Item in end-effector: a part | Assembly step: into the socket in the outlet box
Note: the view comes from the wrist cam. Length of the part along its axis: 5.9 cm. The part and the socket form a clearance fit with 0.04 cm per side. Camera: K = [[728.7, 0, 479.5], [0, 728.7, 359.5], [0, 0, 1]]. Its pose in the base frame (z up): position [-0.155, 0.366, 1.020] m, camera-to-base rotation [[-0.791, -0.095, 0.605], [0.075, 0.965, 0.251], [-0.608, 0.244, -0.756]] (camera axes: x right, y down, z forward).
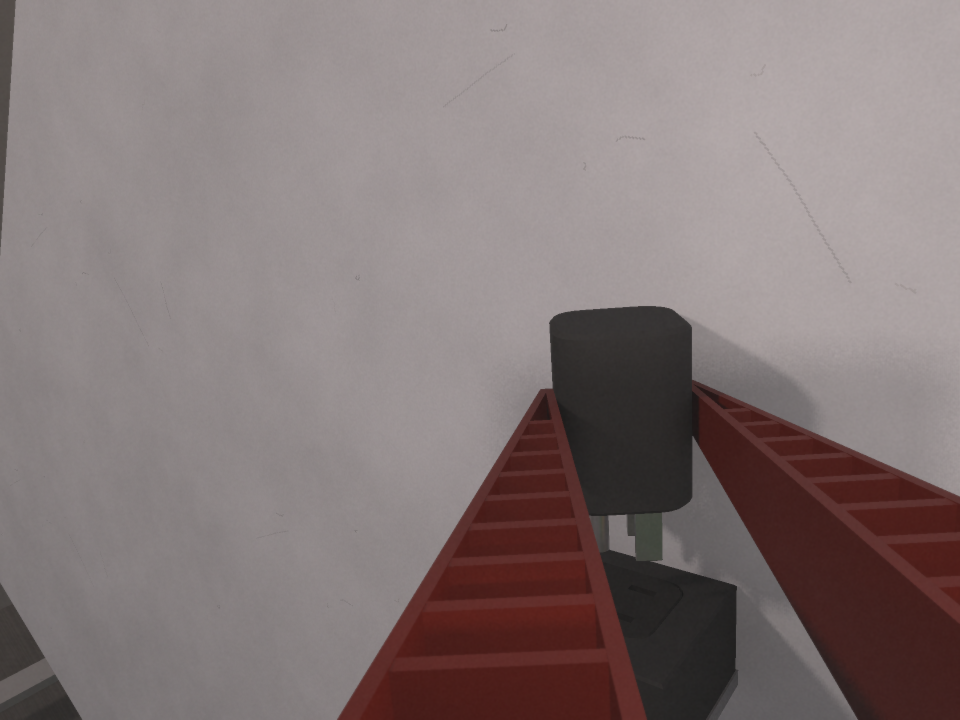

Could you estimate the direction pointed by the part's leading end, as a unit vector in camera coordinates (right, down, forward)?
[0.08, 0.97, 0.25]
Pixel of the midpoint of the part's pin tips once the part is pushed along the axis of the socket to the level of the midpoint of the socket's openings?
(624, 591)
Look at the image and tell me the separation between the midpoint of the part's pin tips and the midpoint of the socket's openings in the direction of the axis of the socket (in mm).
12.3 mm
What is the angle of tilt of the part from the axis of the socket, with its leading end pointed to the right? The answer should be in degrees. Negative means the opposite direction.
0
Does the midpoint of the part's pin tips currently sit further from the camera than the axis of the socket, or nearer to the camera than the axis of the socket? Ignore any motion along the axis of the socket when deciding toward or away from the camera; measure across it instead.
Further
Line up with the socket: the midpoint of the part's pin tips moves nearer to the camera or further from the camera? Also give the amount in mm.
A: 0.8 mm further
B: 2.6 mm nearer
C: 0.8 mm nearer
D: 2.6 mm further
B
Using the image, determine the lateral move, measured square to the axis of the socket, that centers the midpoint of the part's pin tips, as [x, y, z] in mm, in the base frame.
[1.5, 0.0, 3.8]
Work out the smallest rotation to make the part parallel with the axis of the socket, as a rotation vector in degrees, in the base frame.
[0, 0, 0]
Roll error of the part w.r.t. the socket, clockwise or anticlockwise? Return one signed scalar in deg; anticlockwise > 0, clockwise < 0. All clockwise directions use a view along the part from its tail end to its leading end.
36
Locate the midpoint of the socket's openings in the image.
(612, 596)
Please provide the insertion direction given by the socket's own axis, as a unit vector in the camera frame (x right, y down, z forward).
[0.08, 0.97, 0.25]
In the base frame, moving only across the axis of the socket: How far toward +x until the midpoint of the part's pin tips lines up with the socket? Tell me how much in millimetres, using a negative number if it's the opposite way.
1.5
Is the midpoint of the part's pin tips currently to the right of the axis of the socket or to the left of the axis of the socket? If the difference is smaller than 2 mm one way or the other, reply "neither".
Right
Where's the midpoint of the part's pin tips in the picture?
(623, 548)
